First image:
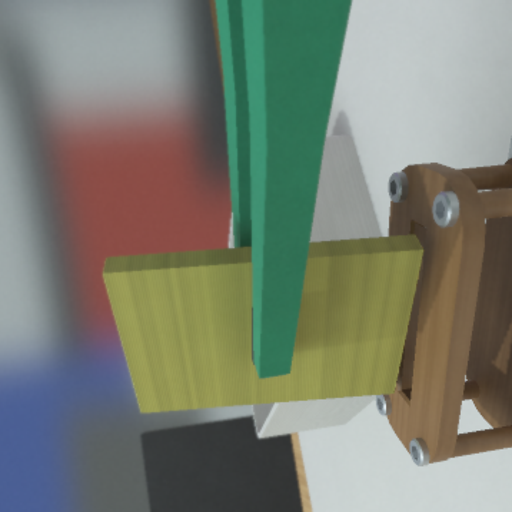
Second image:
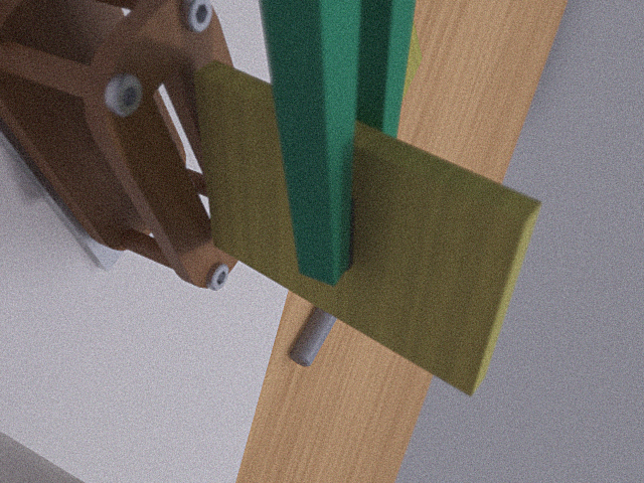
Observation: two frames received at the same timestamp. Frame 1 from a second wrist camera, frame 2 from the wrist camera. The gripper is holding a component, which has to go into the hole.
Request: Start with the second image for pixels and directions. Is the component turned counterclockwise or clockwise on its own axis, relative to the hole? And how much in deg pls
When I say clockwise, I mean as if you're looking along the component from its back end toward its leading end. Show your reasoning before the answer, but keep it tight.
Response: Across its leading end, its midline runs from [203, 167] to [223, 154]
Matched to the hole, that would run from [204, 170] to [222, 151]
So it's rolled about 16° clockwise
Answer: 16° clockwise
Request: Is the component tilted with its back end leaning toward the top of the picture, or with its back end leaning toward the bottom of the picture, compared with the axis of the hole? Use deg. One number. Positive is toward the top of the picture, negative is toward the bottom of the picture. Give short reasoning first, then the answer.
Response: Leading end at [213, 161]
50 mm back along its center line: [440, 278]
If it were straight, that would be at [458, 248]
The difference has a component of 34.7 px toward the bottom of the picture
At about 6.08 px/mm, that's 34.7 / 6.08 = 5.7 mm
Its back end leans asin(5.7 / 50) = 7° that way, so its leading end points toward the top of the picture
Answer: -7
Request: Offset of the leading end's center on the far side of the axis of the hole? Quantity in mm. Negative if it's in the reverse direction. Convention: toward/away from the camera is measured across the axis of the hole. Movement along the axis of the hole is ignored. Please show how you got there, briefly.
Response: The second image: leading end at [213, 161], hole at [200, 163]
The first image: leading end at [404, 321], hole at [410, 318]
Let g be the gap along the axis, d the offset away from the second image's camera, and s the offset downward in the second image
s ≈ -1.4 mm
In the second image it looks 2.2 mm out along the axis: 0.84 g + 0.54 d = 2.2
In the first image it looks 0.6 mm across the axis (down is positive): 1.0 d + 0.06 s = 0.6
Solving: g = 2.2 mm, d = 0.7 mm
Answer: 0.7
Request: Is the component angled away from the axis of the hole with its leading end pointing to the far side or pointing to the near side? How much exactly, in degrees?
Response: 4° to the far side
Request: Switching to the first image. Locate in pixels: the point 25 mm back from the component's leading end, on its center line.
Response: [290, 330]
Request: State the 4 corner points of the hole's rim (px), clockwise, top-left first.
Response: [412, 222], [425, 230], [409, 403], [398, 390]
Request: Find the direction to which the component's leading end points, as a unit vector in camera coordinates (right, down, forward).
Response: [1.00, -0.08, 0.01]
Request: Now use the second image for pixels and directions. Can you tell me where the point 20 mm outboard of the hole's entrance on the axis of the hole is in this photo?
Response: [288, 195]
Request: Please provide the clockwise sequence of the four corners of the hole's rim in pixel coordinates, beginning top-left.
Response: [175, 73], [234, 214], [219, 235], [155, 96]
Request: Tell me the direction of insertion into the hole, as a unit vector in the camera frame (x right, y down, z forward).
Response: [-0.87, -0.33, 0.36]
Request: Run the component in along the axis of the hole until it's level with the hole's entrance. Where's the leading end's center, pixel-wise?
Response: [204, 157]
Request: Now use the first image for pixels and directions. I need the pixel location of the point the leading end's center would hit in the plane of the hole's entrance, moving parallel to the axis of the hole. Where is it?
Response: [413, 320]
